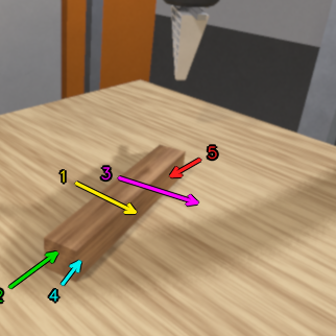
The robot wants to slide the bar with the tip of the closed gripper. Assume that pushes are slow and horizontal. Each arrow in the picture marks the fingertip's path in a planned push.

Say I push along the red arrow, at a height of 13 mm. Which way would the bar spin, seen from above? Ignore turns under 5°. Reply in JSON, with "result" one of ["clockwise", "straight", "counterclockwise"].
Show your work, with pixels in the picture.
The push goes from (199, 159) to (171, 175).
In the picture, it goes mostly left.
The center of mass is at (124, 201).
The push's line passes through the center of mass.
Pushing left, through the center of mass, slides it with almost no turn.
Answer: {"result": "straight"}
